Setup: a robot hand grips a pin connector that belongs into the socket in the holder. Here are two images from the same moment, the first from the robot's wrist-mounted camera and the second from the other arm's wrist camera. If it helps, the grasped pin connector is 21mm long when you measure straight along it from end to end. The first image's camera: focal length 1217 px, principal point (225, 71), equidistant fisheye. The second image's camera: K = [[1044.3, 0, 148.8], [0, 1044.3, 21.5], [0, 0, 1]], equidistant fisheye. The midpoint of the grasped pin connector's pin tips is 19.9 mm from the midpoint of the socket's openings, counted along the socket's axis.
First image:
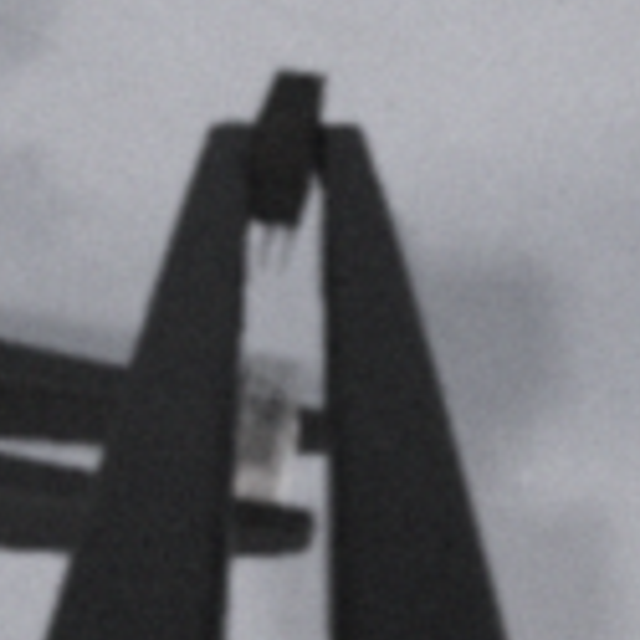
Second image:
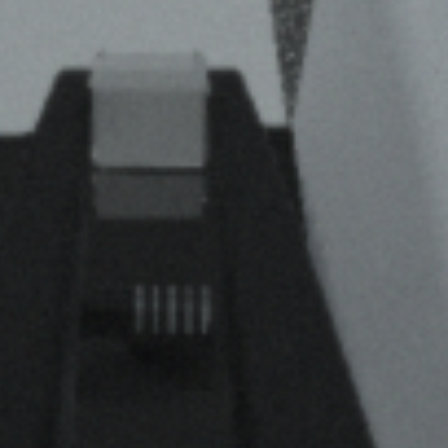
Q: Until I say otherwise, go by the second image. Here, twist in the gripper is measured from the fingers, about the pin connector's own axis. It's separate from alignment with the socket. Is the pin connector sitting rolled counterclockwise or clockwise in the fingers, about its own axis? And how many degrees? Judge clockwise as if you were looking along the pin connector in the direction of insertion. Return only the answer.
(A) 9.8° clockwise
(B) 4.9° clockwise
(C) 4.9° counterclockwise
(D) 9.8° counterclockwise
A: A
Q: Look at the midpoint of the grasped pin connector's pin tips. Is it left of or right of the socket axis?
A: right
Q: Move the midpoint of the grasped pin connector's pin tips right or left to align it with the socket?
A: left
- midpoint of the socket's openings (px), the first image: (267, 389)
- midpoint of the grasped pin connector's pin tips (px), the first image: (279, 247)
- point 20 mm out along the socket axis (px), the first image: (278, 263)
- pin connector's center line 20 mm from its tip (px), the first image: (291, 102)
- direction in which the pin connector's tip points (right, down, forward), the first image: [-0.05, 0.90, 0.43]
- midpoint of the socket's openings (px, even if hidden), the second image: (149, 200)
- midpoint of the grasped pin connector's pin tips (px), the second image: (172, 296)
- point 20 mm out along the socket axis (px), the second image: (149, 294)
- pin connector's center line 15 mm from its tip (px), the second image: (171, 356)
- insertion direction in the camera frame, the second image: [0.00, -0.83, -0.55]
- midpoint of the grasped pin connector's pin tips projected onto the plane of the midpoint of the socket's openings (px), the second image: (174, 202)
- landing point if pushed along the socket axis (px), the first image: (268, 372)
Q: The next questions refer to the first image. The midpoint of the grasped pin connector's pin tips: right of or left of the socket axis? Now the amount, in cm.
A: 0.00 cm
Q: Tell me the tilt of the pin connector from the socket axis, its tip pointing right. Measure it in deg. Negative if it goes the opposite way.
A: 0.0
